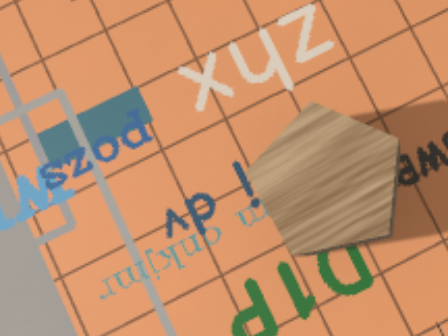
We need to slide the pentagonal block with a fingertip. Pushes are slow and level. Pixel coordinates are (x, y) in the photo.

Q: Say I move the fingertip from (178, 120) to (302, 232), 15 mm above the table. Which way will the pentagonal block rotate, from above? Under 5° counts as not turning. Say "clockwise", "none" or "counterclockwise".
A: counterclockwise
